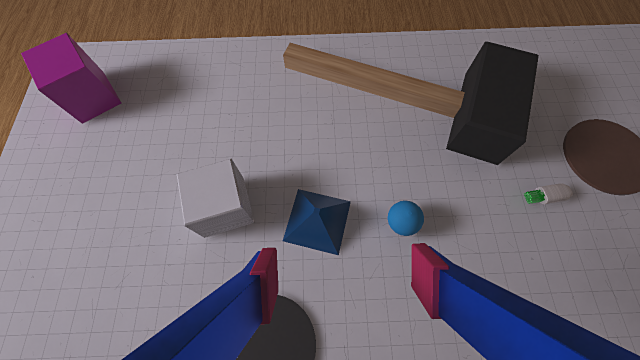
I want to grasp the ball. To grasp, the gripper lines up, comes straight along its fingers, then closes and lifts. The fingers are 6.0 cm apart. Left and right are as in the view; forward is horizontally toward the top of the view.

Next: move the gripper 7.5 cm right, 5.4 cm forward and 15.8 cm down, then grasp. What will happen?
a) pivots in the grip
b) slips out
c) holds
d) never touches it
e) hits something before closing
c
